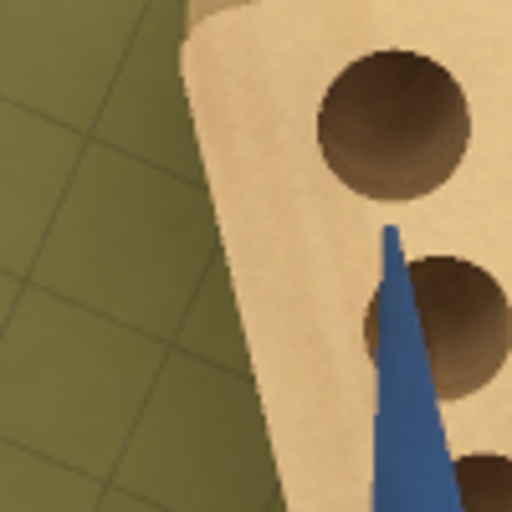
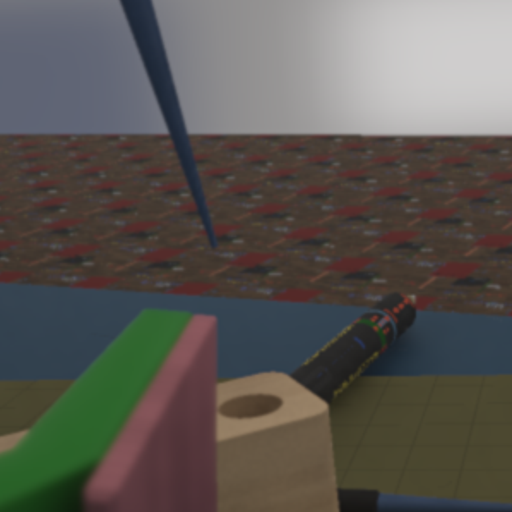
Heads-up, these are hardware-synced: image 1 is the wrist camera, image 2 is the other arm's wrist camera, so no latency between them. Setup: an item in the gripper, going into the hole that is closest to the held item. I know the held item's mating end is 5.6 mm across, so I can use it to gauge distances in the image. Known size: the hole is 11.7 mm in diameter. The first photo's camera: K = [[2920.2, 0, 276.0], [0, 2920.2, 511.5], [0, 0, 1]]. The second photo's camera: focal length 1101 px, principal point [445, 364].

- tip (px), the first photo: [390, 232]
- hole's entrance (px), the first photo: [393, 126]
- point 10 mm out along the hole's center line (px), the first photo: [401, 148]
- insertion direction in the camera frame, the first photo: [-0.02, -0.29, 0.96]
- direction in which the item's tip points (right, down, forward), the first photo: [0.00, -0.45, 0.90]
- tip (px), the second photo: [214, 247]
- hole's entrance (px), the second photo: [250, 405]
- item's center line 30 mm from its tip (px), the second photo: [158, 71]
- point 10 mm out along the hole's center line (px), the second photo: [243, 353]
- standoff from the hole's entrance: 29.2 mm
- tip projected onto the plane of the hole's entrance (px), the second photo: [235, 404]
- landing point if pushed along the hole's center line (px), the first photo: [369, 157]
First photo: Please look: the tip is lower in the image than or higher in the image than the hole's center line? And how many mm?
lower, 2.4 mm
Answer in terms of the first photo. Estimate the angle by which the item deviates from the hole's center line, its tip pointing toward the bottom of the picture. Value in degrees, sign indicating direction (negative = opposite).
-10
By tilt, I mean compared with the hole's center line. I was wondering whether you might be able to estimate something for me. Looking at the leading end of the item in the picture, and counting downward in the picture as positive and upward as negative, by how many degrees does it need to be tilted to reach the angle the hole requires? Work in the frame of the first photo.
+10°
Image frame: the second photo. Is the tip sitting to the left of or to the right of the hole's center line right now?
left
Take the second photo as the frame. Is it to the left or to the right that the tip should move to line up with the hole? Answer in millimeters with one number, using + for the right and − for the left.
2.5
